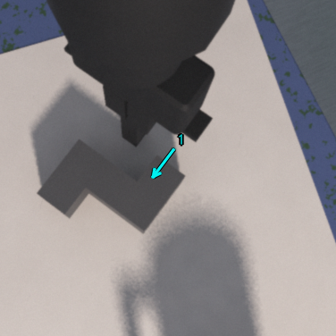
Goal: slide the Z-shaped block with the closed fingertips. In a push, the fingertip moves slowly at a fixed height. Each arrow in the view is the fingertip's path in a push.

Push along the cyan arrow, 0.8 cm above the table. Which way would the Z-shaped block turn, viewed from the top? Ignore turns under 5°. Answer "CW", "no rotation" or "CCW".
CW
